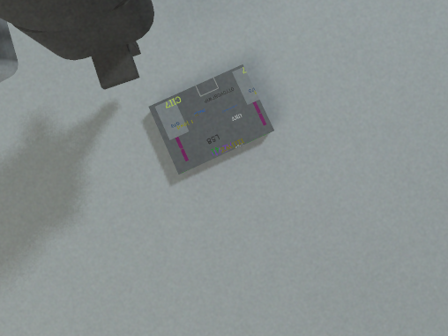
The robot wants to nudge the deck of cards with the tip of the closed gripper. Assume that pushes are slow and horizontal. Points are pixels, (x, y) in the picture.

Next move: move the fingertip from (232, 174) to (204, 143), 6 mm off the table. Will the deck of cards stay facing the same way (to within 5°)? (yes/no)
no
